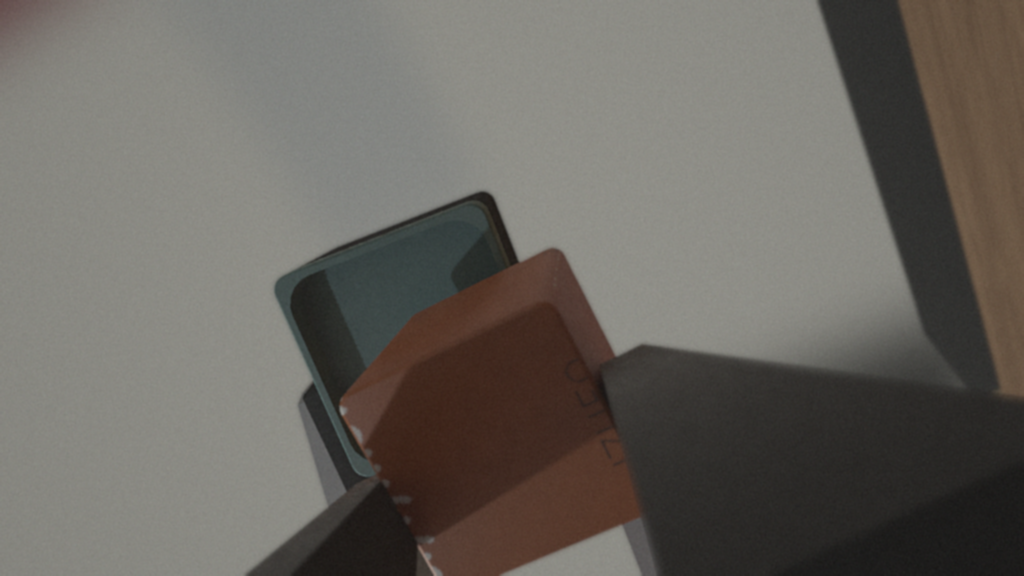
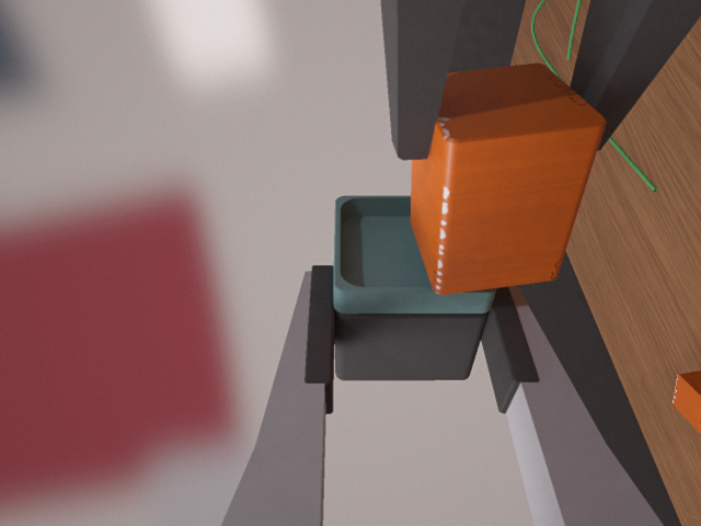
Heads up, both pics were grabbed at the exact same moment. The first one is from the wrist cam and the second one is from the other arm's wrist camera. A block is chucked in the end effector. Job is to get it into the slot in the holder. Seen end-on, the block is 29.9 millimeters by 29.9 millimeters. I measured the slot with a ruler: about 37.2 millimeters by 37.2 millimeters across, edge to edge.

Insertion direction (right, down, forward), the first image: [0.02, -0.19, 0.98]
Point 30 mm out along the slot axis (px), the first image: (386, 402)
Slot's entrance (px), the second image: (408, 237)
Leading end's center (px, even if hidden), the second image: (478, 247)
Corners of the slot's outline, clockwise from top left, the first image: (279, 286), (475, 210), (551, 403), (362, 471)
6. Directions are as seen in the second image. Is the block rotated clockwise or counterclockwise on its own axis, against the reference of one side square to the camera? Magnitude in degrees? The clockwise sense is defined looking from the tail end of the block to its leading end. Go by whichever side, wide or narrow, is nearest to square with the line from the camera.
23° counterclockwise
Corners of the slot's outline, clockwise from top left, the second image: (340, 197), (464, 198), (492, 286), (339, 287)
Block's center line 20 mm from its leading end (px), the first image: (510, 397)
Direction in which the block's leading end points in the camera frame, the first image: [0.09, -0.21, 0.97]
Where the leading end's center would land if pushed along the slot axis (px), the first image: (520, 351)
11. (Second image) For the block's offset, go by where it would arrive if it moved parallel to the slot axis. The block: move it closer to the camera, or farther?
Farther
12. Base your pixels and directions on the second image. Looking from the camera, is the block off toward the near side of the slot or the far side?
Near side
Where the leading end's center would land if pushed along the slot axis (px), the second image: (475, 256)
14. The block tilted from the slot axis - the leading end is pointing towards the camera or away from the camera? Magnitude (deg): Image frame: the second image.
1° away
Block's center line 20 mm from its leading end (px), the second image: (488, 181)
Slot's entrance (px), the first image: (417, 345)
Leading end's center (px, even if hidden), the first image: (520, 356)
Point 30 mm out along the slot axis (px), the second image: (420, 137)
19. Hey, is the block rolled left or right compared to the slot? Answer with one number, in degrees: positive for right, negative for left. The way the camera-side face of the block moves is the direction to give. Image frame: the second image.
6
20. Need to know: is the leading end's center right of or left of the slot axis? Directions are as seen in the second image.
Right
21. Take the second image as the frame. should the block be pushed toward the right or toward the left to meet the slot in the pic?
toward the left
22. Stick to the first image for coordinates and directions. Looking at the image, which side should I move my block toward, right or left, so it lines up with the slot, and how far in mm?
Left, 18.1 mm
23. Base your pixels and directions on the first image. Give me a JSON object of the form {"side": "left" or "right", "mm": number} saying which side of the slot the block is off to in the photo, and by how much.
{"side": "right", "mm": 18.1}
